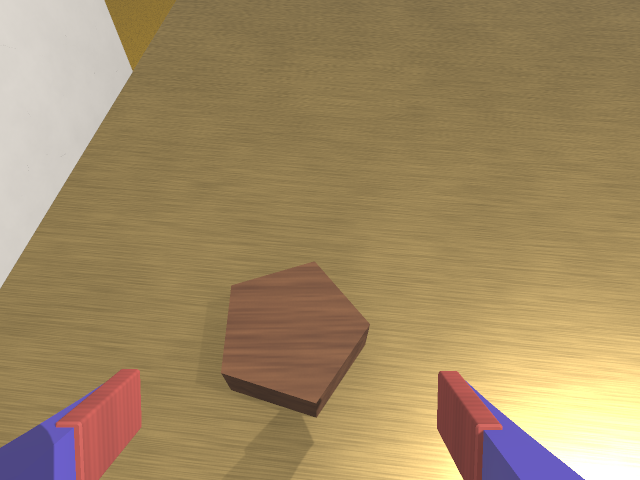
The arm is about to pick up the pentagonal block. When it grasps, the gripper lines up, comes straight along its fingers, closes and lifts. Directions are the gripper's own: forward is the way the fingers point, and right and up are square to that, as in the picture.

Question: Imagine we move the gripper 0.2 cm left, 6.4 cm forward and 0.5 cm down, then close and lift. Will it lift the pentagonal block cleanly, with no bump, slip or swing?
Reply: No.

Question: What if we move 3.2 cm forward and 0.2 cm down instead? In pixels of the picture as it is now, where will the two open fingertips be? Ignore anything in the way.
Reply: (176, 365) and (414, 366)

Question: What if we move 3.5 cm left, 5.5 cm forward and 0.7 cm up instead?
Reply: (115, 325) and (325, 326)

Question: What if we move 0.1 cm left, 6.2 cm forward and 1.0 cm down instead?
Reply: (196, 359) and (397, 360)

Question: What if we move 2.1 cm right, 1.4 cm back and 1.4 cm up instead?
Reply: (193, 372) and (526, 374)
